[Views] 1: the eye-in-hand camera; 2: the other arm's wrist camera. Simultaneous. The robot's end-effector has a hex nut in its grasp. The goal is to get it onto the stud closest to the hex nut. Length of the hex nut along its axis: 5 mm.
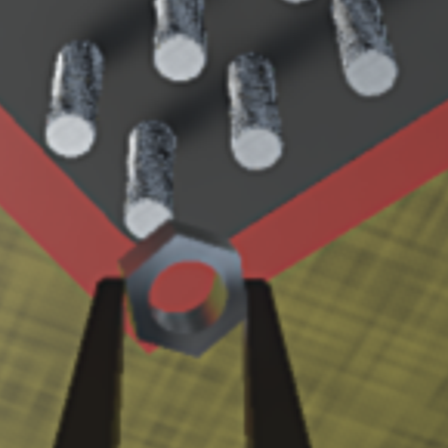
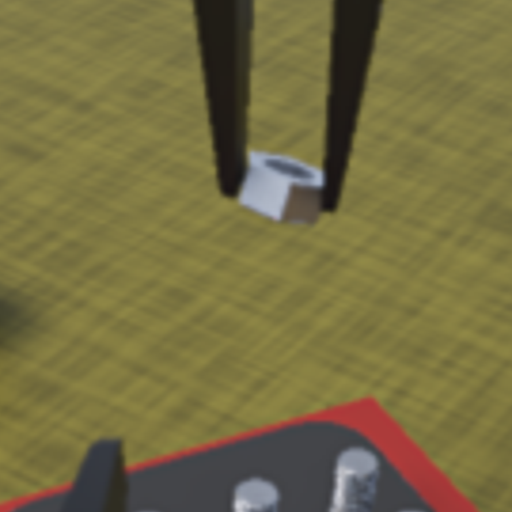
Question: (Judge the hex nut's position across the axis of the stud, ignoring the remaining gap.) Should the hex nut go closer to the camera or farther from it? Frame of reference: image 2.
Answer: Closer

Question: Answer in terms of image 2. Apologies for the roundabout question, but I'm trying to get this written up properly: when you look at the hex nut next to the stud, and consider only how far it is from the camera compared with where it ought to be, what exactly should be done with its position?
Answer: Move it closer to the camera

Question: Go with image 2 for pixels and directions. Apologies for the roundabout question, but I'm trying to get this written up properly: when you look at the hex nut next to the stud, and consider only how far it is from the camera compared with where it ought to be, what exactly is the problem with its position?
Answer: It's too far from the camera

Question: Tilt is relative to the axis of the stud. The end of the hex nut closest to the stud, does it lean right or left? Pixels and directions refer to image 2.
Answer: It leans left.

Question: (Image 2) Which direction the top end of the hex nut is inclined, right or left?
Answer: It is inclined to the right.

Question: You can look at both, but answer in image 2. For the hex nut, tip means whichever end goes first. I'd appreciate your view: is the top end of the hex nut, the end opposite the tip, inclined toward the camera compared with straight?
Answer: No

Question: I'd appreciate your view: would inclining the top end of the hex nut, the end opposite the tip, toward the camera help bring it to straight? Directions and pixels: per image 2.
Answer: Yes

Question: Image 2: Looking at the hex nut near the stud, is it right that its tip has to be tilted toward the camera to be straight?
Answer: No
